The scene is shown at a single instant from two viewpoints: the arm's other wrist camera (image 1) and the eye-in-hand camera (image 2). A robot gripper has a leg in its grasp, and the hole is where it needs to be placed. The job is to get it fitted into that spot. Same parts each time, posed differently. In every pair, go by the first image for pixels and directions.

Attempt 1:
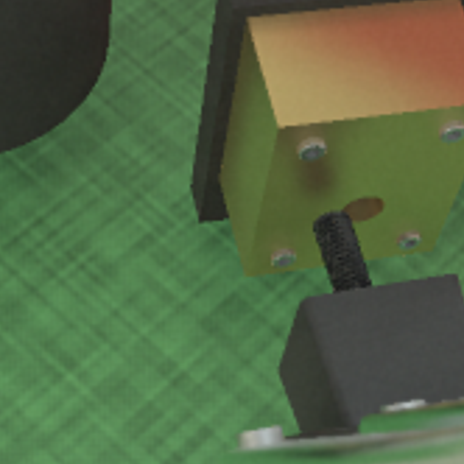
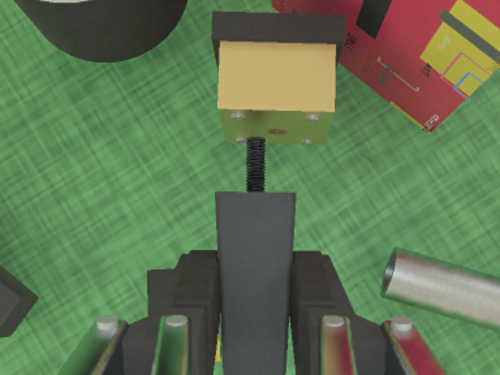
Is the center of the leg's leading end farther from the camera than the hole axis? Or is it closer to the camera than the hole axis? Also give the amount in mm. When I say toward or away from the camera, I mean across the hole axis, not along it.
5.1 mm closer

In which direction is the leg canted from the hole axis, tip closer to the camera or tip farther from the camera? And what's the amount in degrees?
0.4 degrees closer

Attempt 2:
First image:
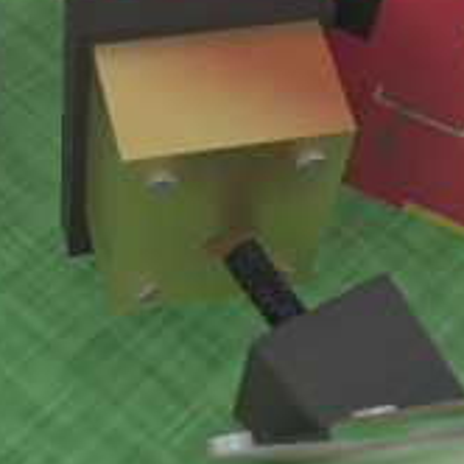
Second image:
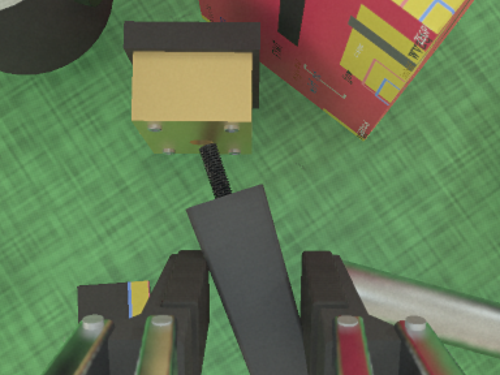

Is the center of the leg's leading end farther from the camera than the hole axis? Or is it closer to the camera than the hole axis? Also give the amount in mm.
1.4 mm farther

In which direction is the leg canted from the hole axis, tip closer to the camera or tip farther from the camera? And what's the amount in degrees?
4.5 degrees closer

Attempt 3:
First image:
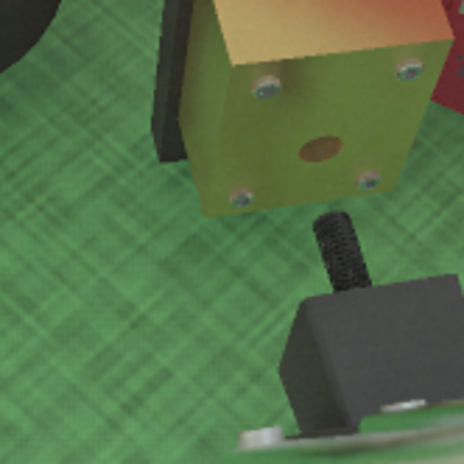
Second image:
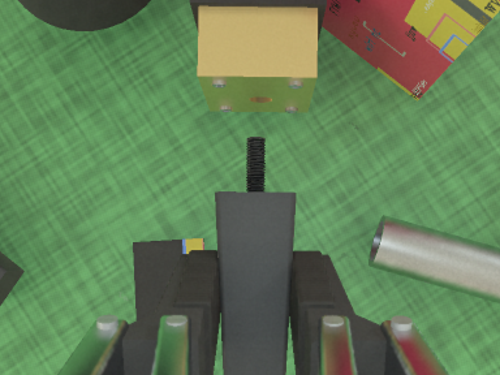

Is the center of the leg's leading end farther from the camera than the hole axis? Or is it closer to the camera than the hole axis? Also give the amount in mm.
0.7 mm farther

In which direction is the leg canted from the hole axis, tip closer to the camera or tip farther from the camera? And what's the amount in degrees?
1.9 degrees farther

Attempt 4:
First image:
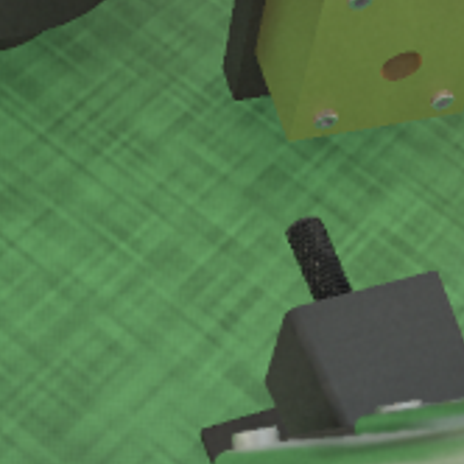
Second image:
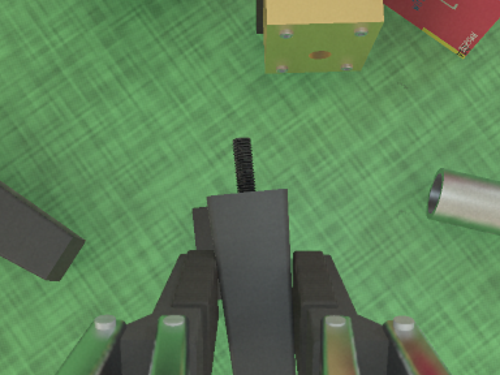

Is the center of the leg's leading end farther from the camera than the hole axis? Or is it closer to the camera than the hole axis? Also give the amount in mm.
9.8 mm closer

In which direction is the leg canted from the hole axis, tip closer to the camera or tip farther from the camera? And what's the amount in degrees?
1.3 degrees closer

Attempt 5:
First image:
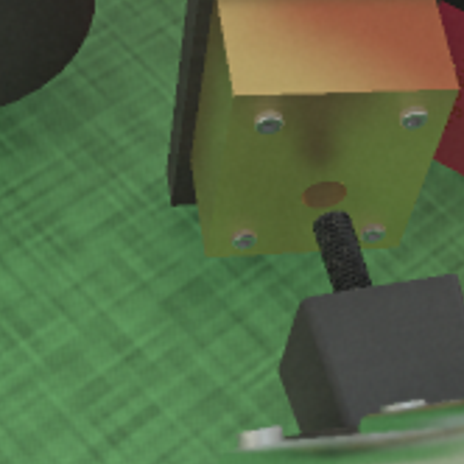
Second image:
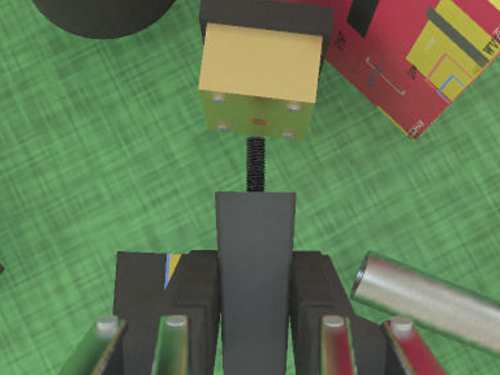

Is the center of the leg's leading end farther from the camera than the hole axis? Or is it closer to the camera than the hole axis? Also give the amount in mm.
1.5 mm closer

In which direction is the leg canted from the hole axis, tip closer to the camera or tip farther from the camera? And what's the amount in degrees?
3.4 degrees closer

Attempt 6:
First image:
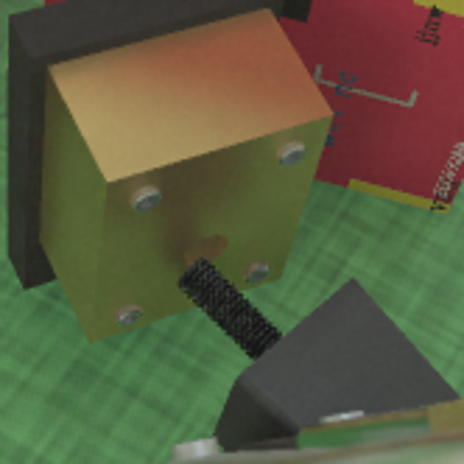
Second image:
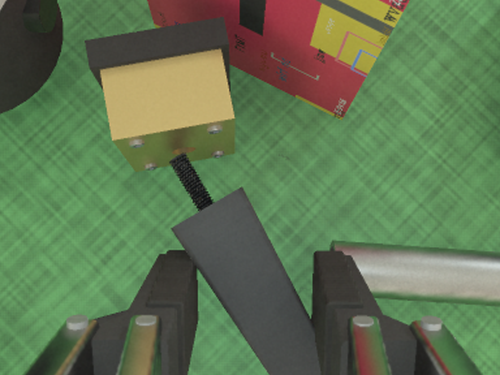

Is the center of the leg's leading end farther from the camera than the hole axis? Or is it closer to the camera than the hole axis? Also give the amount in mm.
1.4 mm farther

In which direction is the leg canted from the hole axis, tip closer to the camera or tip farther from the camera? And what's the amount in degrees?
11.3 degrees closer
